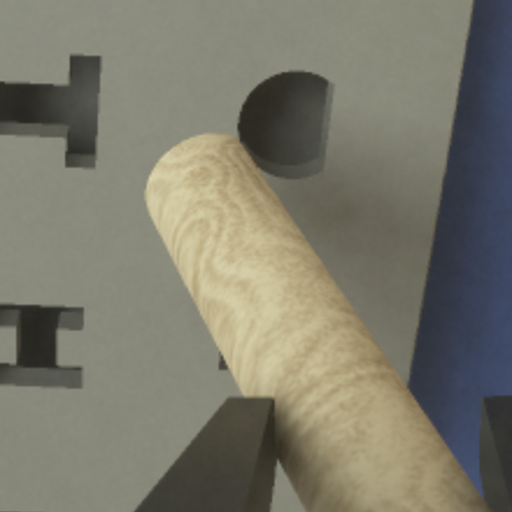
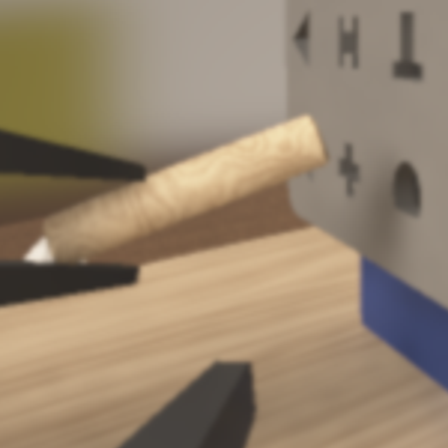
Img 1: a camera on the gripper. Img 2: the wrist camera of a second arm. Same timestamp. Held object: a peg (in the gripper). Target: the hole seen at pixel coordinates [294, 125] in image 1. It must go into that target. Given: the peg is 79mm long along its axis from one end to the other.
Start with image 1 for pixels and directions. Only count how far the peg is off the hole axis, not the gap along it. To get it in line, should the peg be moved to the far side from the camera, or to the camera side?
To the far side from the camera, 2.9 mm.
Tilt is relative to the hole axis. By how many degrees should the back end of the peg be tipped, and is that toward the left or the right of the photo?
14.0°, toward the left.
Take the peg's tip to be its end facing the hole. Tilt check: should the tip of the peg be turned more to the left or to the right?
right
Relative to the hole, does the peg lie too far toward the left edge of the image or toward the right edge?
It lies too far toward the left edge.
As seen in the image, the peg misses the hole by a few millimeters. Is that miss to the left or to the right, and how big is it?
To the left, 15.8 mm
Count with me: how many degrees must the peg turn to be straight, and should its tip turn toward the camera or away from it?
15.8 degrees, away from the camera.
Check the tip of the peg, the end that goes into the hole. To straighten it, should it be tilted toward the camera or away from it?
Away from it
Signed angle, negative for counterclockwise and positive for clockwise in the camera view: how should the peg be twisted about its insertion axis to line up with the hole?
7.4°
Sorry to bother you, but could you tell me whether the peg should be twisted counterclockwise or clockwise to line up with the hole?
Clockwise
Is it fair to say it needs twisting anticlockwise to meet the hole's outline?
No
